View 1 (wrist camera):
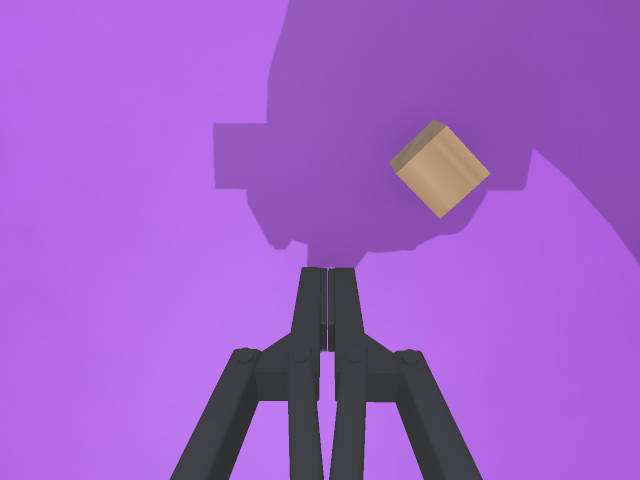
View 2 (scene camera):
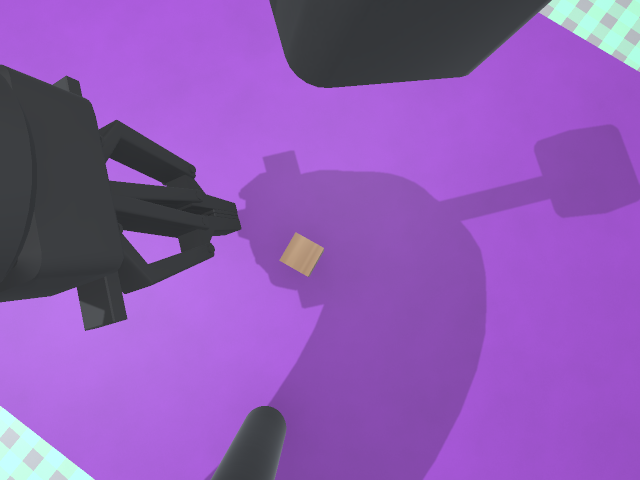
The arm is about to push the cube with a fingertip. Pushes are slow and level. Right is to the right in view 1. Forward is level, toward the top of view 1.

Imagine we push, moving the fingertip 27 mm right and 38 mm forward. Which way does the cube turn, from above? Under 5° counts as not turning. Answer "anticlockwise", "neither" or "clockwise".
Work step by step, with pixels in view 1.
The push goes from (327, 282) to (414, 173).
In view 1, it goes mostly up.
The center of mass is at (436, 167).
The push's line passes left of the center of mass.
Pushing up, left of the center of mass, turns it clockwise.
Answer: clockwise
